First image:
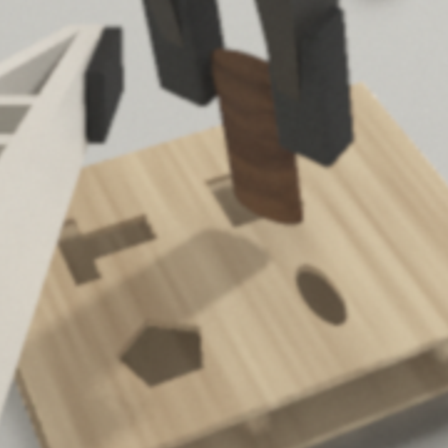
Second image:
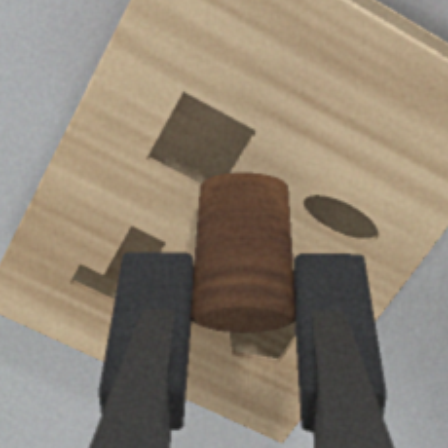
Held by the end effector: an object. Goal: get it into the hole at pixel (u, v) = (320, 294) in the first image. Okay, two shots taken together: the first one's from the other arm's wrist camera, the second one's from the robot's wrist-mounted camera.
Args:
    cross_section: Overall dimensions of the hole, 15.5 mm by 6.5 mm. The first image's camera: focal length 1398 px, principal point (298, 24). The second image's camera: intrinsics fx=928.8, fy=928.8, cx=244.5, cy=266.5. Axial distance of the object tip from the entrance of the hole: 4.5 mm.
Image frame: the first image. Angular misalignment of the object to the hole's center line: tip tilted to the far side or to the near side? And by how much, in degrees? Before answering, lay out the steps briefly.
If it were straight, the object would be seen about 47° from end-on
It's seen about 41° from end-on
Its rear end leans 47 - 41 = 6° to the near side, so its tip points to the far side
Answer: 6° to the far side

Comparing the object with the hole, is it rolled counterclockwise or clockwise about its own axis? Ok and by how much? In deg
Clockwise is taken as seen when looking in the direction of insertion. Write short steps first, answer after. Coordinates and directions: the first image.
Across its tip, its midline runs from (239, 191) to (299, 222)
Matched to the hole, that would run from (253, 181) to (284, 232)
So it's rolled about 29° counterclockwise
Answer: 29° counterclockwise

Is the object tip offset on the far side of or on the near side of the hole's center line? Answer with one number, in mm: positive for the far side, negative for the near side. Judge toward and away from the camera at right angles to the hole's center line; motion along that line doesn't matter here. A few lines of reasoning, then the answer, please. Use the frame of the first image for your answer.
The first image: tip at (268, 206), hole at (320, 294)
The second image: tip at (244, 185), hole at (341, 219)
Let g be the gap along the axis, d the offset away from the first image's camera, and s the offset to the right in the first image
s ≈ -8.6 mm
In the first image it looks 15.4 mm out along the axis: 0.69 g + 0.72 d + 0.02 s = 15.4
In the second image it looks -8.0 mm out along the axis: 0.46 g - 0.79 d - 0.41 s = -8.0
Solving: g = 4.6 mm, d = 17.2 mm
Answer: 17.2

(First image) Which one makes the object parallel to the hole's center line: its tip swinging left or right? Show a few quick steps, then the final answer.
Tip at (268, 206)
30 mm back along its center line: (251, 87)
If it were straight, that would be at (262, 72)
The difference has a component of 11.4 px left
At about 6.08 px/mm, that's 11.4 / 6.08 = 1.9 mm
Its rear end leans asin(1.9 / 30) = 4° that way, so its tip points right
Answer: left

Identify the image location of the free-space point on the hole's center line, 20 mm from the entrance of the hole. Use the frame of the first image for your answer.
(319, 206)

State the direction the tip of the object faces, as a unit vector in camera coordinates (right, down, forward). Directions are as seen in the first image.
[0.08, 0.74, 0.67]

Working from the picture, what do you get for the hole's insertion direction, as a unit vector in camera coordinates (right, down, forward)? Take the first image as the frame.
[0.02, 0.82, 0.58]

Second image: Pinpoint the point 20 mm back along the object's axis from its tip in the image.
(243, 255)

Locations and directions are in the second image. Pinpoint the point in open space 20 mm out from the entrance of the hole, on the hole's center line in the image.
(348, 275)

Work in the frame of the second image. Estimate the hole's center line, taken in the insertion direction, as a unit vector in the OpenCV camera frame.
[0.03, -0.50, 0.87]

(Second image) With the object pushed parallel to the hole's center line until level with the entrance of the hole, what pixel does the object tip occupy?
(245, 174)

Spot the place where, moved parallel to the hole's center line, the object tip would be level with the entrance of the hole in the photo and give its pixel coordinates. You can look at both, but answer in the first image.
(269, 225)

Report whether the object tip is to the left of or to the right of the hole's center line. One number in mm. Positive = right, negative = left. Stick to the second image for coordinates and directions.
-16.7

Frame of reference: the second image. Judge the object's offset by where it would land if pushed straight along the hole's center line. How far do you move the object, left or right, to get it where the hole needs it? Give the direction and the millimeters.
16.7 mm right
